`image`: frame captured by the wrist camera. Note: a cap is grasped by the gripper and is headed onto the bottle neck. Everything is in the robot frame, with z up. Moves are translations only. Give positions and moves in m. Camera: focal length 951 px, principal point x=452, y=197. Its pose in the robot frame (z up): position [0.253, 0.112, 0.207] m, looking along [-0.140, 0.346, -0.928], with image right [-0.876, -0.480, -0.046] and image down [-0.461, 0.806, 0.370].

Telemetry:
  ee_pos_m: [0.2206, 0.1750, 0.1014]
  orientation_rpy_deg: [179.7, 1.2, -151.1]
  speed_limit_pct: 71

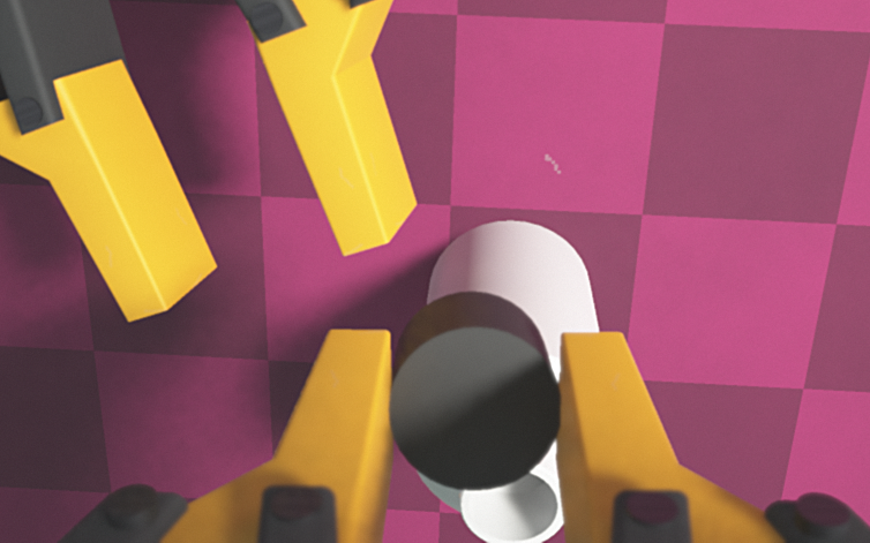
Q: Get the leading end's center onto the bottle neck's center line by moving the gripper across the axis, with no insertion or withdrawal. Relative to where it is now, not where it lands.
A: [-0.0235, 0.0281, 0.0000]
